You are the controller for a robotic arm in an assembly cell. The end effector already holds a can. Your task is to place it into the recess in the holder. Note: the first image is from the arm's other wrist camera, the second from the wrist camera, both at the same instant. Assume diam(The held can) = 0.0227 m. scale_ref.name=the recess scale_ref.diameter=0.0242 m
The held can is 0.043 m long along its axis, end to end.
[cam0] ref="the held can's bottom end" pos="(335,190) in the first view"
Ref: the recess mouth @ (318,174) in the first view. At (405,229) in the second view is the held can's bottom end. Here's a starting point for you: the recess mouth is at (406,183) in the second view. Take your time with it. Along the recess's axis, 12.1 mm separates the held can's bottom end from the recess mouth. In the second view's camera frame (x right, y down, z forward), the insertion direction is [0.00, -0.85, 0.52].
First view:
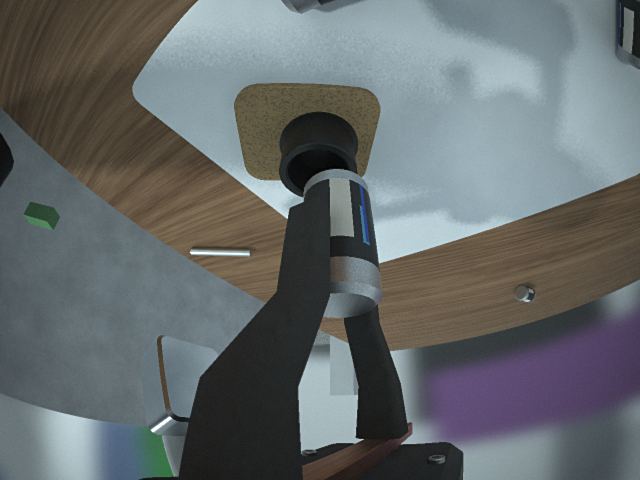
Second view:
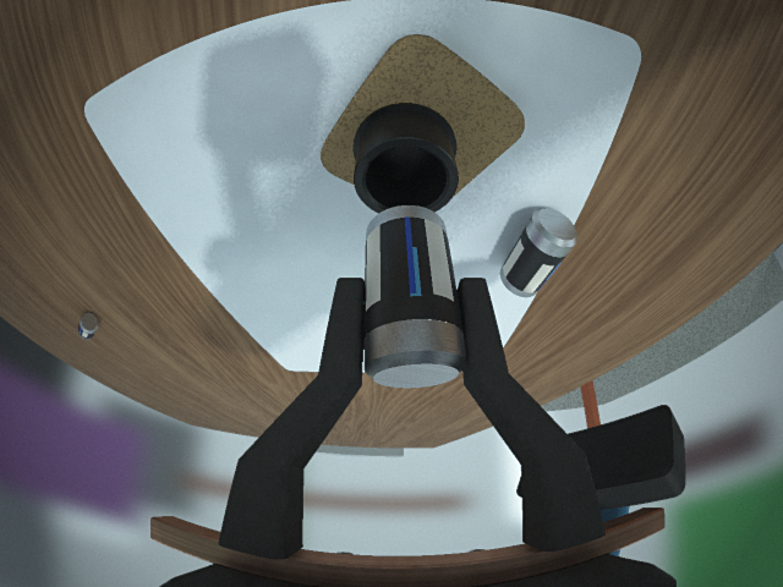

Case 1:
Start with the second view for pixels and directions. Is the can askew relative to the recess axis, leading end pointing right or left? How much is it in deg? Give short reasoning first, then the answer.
Leading end at (405,229)
30 mm back along its center line: (412,324)
If it were straight, that would be at (407,323)
The difference has a component of 4.8 px right
At about 4.28 px/mm, that's 4.8 / 4.28 = 1.1 mm
Its tail end leans asin(1.1 / 30) = 2° that way, so its leading end points left
Answer: 2 deg left
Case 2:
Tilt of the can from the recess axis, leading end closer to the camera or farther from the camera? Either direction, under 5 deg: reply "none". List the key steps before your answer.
Leading end at (405,229)
30 mm back along its center line: (412,324)
If it were straight, that would be at (407,323)
The difference has a component of 1.3 px farther from the camera
At about 1.94 px/mm, that's 1.3 / 1.94 = 0.7 mm
Its tail end leans asin(0.7 / 30) = 1° that way, so its leading end points closer to the camera
Answer: none
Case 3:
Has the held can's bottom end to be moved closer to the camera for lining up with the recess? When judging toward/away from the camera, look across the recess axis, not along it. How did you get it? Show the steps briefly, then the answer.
The second view: leading end at (405,229), recess at (406,183)
The first view: leading end at (335,190), recess at (318,174)
Let g be the gap along the axis, d the offset away from the second view's camera, and s the offset to the right in the second view
s ≈ -0.5 mm
In the second view it looks 13.4 mm out along the axis: 0.61 g + 0.79 d = 13.4
In the first view it looks 5.3 mm out along the axis: 0.68 g - 0.42 d - 0.6 s = 5.3
Solving: g = 12.1 mm, d = 7.6 mm
Answer: Yes
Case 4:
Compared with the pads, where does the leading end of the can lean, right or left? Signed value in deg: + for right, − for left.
-2
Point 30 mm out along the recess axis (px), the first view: (316,238)
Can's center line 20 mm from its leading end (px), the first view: (337,235)
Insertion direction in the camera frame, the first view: [0.00, -0.85, 0.52]
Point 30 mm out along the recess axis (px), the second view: (408,261)
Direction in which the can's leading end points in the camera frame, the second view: [-0.04, -0.86, 0.50]
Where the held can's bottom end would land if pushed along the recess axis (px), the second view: (405,202)
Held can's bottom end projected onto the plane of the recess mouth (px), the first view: (335,167)
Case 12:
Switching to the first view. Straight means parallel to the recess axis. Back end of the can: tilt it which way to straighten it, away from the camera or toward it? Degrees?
Away from the camera, 3°
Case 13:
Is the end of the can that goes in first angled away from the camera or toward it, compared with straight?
away
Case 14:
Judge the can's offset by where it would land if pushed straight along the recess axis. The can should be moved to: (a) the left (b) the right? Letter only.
a
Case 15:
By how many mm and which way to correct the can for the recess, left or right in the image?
6.7 mm left
